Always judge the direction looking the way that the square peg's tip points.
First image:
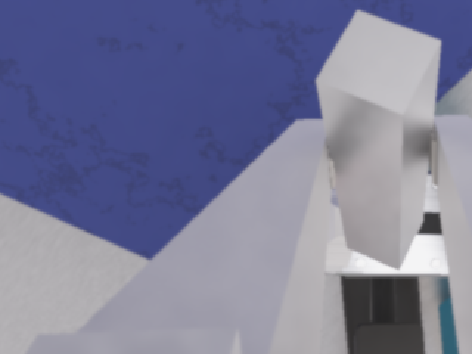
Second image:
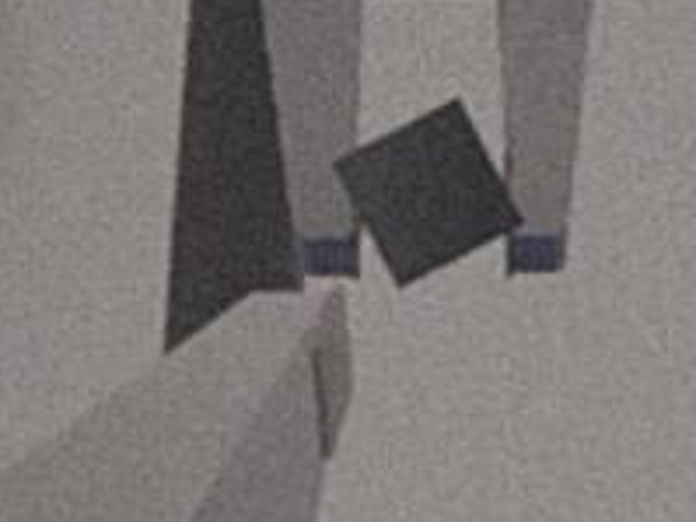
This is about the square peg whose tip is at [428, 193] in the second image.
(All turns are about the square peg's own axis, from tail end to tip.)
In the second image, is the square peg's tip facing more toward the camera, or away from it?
toward
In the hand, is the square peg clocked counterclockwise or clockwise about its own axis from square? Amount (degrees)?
27 deg clockwise
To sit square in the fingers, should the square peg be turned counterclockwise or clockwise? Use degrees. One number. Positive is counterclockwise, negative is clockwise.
27
